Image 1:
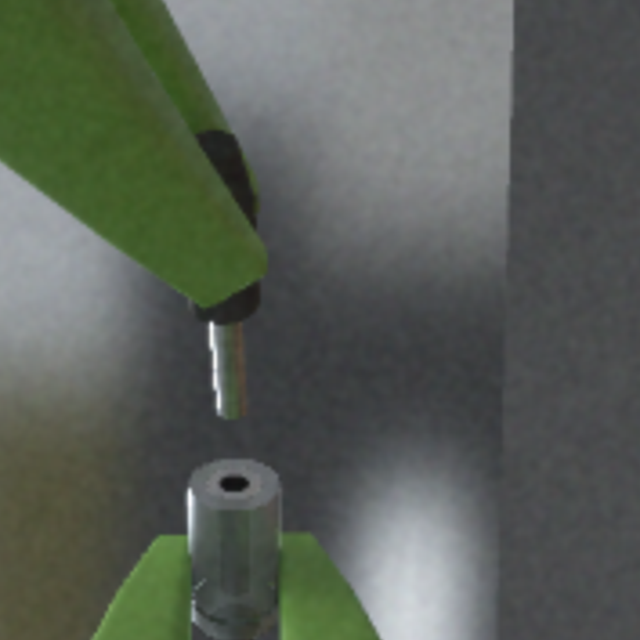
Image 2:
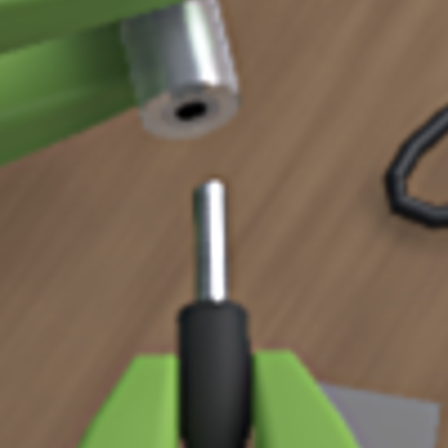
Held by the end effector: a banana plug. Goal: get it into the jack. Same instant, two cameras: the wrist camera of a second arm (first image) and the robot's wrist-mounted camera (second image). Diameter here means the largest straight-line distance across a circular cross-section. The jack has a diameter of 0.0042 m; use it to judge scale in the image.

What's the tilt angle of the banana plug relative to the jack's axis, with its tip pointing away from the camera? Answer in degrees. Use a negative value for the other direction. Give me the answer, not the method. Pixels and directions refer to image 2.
+5
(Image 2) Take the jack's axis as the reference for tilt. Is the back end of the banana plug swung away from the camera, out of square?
No
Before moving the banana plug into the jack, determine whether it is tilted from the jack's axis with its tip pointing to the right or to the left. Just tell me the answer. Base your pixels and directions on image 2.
Right
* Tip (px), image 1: [233, 412]
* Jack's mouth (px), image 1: [234, 483]
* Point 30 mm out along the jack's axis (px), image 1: [232, 281]
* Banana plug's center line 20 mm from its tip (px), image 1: [223, 288]
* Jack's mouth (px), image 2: [191, 110]
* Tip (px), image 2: [209, 188]
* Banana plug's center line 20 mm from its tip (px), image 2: [212, 331]
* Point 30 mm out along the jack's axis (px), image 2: [240, 322]
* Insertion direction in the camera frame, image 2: [-0.19, -0.92, 0.33]
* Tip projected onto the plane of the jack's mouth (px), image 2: [191, 110]
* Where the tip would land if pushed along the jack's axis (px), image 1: [234, 483]
